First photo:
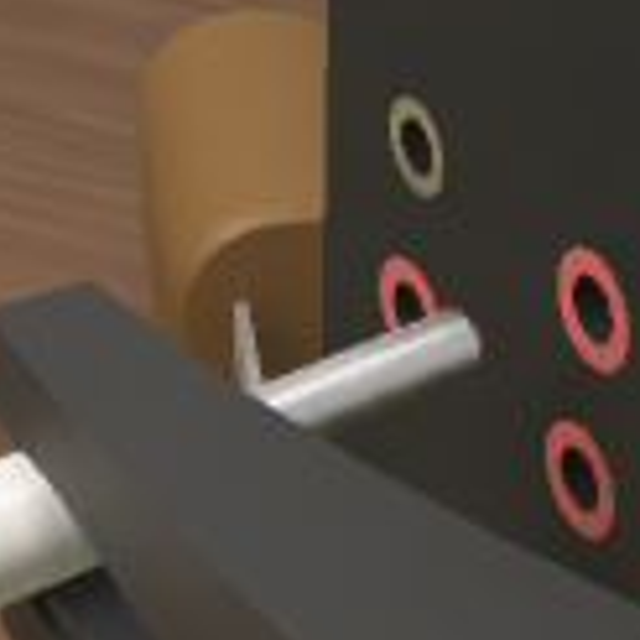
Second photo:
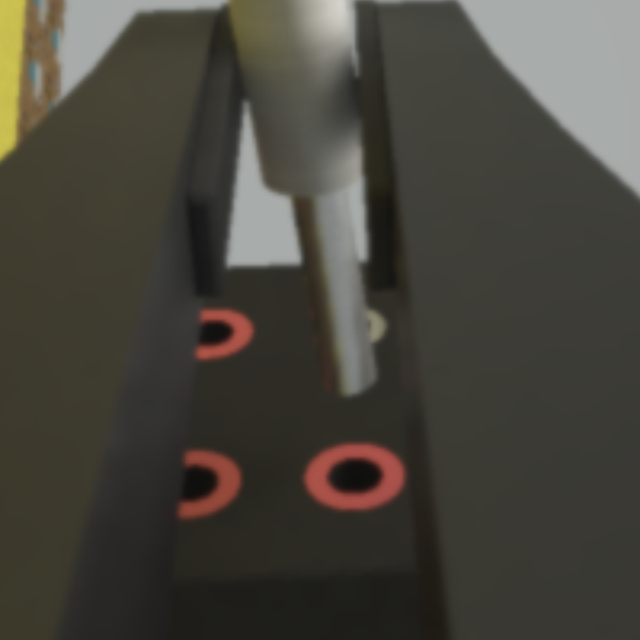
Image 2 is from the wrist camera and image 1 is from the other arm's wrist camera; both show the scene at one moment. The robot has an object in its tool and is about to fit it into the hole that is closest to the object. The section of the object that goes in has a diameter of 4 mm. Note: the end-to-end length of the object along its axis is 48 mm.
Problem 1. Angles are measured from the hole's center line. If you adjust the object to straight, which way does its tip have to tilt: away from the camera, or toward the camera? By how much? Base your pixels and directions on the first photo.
Away from the camera, 4 degrees
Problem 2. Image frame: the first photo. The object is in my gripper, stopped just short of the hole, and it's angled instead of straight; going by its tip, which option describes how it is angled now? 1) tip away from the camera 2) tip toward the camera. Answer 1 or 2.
2
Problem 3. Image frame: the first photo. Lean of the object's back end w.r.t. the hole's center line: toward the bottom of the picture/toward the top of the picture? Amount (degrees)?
Down, 4 degrees
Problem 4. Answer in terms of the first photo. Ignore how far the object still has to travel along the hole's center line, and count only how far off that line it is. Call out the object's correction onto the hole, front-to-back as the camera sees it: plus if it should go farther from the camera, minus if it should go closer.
-0.8 mm
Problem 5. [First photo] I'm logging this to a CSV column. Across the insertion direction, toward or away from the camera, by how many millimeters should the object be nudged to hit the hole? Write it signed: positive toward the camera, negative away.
0.8
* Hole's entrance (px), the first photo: [593, 310]
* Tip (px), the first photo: [471, 337]
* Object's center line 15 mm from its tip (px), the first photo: [243, 432]
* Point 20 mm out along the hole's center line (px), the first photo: [292, 406]
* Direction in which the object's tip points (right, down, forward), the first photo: [0.85, -0.40, 0.36]
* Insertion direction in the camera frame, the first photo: [0.85, -0.32, 0.42]
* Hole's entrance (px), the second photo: [354, 476]
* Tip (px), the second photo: [350, 384]
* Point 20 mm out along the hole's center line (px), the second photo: [344, 247]
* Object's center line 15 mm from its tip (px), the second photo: [321, 208]
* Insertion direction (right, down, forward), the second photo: [0.03, 0.90, 0.44]
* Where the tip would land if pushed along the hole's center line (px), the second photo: [354, 467]
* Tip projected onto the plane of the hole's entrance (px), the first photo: [583, 301]
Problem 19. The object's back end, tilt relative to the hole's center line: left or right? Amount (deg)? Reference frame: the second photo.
Left, 6 degrees
